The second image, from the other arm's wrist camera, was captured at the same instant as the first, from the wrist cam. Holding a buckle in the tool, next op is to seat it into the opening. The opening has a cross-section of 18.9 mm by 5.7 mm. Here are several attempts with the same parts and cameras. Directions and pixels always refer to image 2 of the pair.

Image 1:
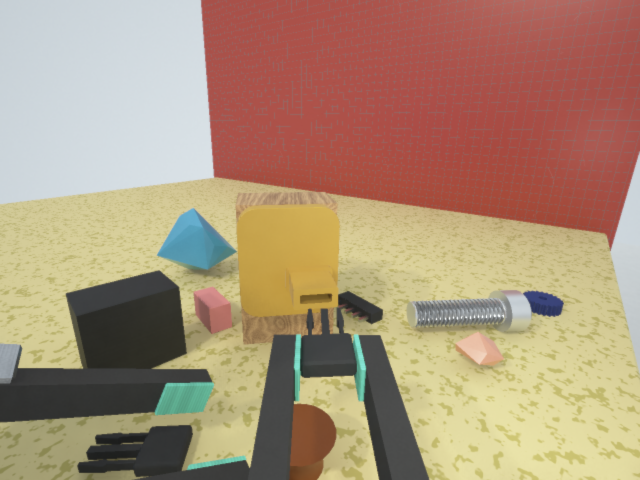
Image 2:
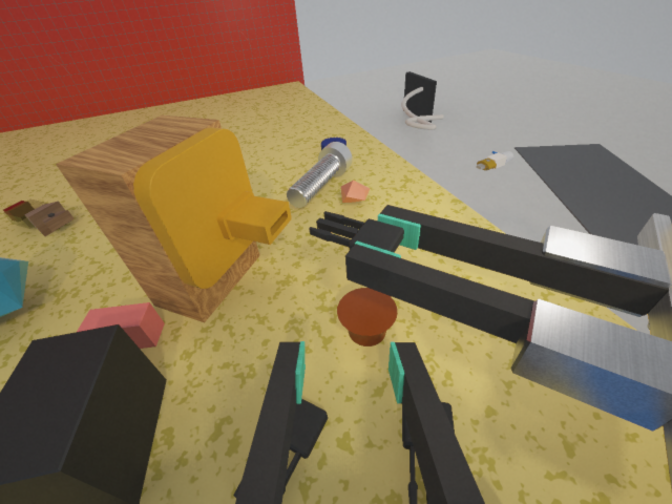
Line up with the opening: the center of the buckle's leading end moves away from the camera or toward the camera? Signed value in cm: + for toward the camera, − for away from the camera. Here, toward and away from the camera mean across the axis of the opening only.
-0.36
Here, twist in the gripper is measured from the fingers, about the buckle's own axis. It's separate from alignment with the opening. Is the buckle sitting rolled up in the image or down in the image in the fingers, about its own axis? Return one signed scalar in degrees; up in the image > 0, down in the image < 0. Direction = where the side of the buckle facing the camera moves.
-3
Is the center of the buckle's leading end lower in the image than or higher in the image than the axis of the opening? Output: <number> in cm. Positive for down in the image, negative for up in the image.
-0.39
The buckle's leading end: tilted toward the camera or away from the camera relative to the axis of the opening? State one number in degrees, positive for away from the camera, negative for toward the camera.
7
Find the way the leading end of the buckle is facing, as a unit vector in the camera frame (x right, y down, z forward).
[-0.86, -0.29, 0.42]

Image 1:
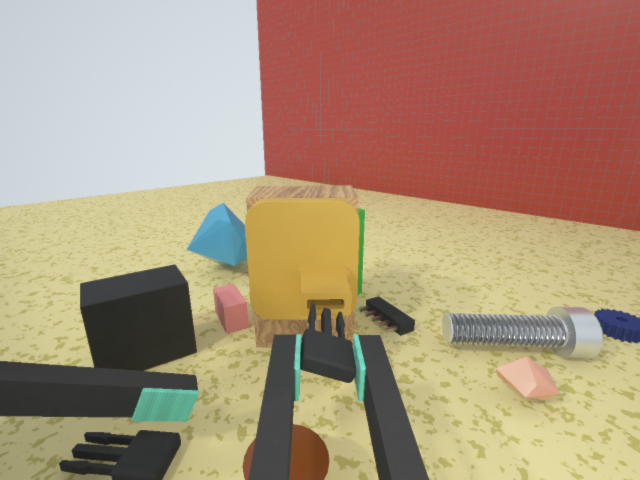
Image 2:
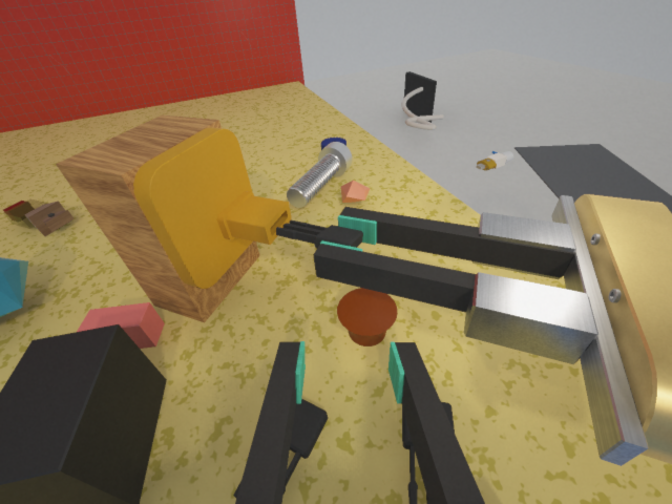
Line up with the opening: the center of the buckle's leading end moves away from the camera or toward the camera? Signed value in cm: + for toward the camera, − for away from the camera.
0.18
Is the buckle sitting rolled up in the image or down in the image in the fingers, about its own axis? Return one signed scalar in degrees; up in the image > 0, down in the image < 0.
18
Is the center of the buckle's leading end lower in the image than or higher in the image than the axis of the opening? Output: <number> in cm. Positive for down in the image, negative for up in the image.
0.20
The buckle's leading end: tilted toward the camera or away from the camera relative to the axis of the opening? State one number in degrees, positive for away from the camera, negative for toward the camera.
0
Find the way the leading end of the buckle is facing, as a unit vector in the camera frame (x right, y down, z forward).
[-0.92, -0.21, 0.32]

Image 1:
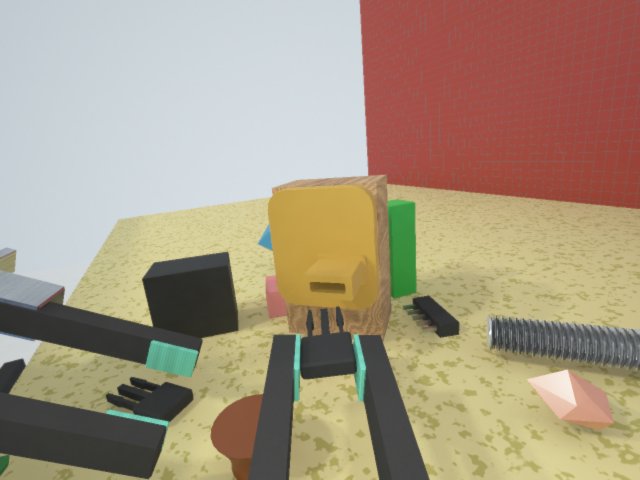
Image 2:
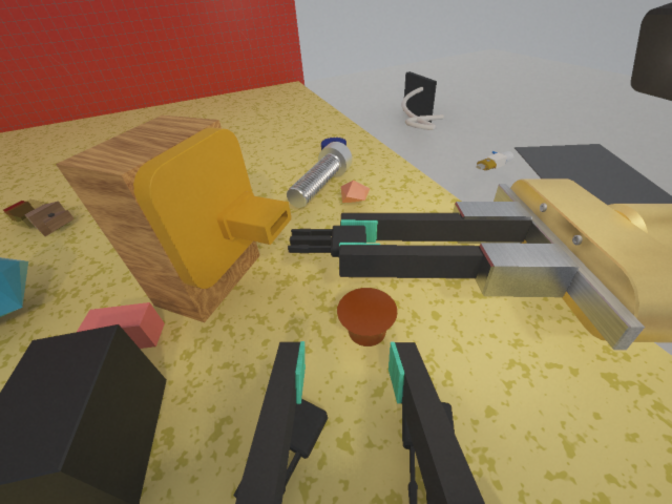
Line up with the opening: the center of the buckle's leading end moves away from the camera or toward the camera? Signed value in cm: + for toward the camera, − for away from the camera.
0.67
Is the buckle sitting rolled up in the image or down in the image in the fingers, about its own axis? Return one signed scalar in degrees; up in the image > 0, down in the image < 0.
-9
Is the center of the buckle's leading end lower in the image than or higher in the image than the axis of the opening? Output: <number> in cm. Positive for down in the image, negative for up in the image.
0.87
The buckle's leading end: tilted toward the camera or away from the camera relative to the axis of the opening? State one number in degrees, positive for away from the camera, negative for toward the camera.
-17
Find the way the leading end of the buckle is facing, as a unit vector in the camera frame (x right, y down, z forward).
[-1.00, -0.01, 0.04]

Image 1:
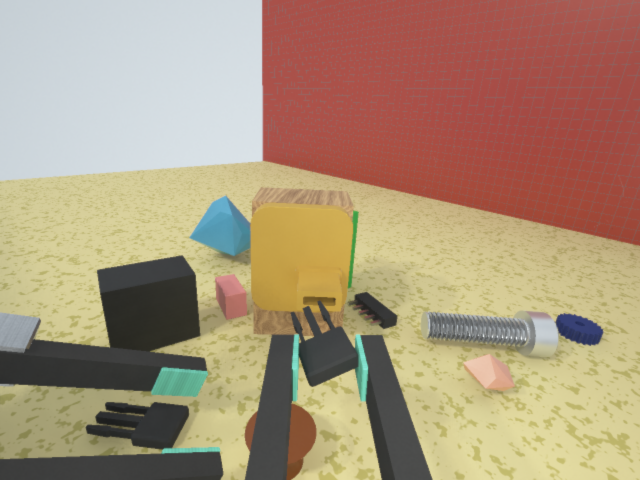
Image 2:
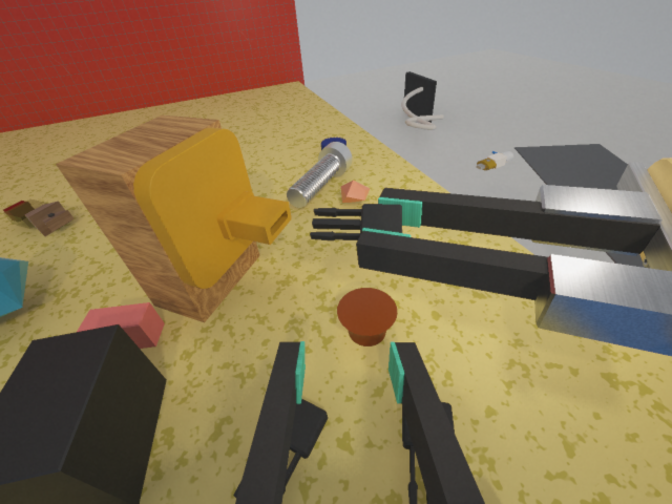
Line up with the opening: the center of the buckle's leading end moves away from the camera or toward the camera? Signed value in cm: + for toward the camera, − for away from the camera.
-1.20
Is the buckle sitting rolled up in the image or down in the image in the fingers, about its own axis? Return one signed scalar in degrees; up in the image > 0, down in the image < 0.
-17
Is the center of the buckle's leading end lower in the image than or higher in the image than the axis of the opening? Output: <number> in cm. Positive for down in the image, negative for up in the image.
-0.28
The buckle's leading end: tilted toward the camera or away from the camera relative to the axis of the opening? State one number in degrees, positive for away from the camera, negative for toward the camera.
-12
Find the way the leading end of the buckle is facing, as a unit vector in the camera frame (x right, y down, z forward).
[-0.99, -0.03, 0.13]

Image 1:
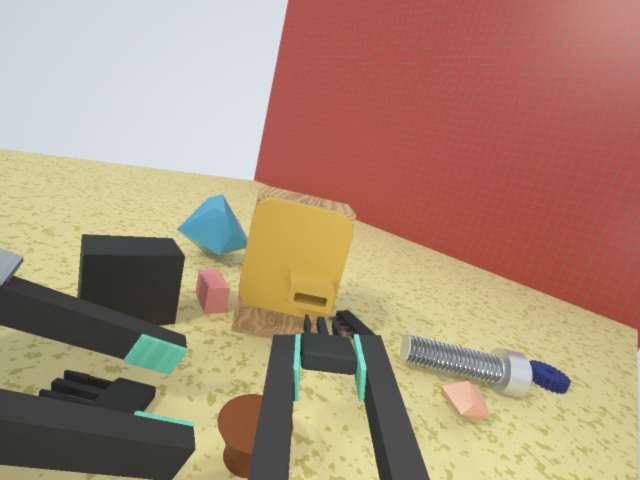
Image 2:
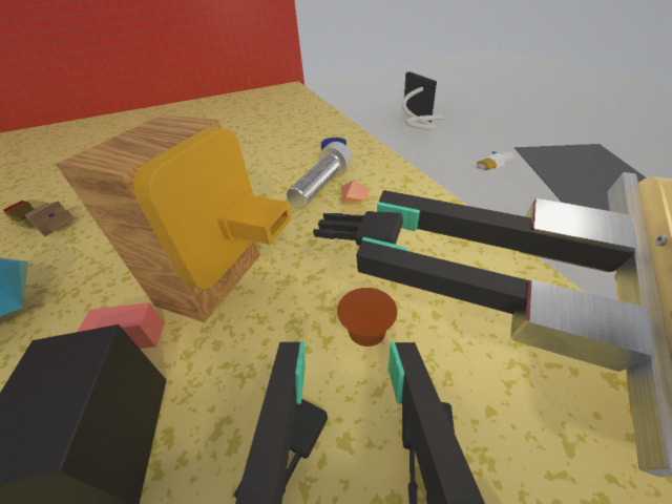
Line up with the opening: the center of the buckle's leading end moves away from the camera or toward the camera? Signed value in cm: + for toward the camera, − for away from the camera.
0.33
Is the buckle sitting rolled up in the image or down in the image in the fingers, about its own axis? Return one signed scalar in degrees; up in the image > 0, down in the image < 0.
9
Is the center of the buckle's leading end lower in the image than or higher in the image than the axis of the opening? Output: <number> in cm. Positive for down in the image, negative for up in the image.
-0.31
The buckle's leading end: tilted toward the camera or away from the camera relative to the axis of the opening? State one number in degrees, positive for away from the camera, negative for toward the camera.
4
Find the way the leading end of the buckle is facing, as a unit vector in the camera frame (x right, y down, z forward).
[-0.92, -0.10, 0.38]
